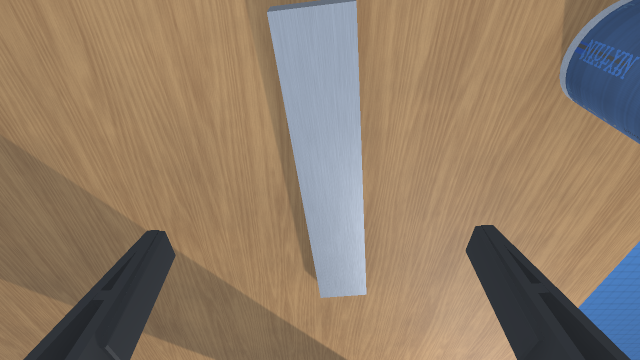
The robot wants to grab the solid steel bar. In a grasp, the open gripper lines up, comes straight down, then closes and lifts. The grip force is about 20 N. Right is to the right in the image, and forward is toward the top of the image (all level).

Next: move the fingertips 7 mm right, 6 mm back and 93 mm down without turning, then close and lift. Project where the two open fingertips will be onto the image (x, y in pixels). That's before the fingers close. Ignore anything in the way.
[252, 113] and [410, 110]

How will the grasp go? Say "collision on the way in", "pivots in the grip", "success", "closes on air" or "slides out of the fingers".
pivots in the grip

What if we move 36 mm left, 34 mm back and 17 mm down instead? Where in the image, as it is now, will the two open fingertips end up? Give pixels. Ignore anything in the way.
[117, 268] and [332, 264]

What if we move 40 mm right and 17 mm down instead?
[316, 199] and [573, 195]

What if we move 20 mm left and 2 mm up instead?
[93, 249] and [398, 244]

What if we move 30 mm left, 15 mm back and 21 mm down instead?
[119, 227] and [351, 223]

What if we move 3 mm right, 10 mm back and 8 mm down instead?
[199, 244] and [460, 239]

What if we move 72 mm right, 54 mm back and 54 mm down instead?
[379, 232] and [539, 230]

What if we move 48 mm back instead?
[208, 330] and [432, 326]

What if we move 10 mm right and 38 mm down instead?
[235, 163] and [456, 159]
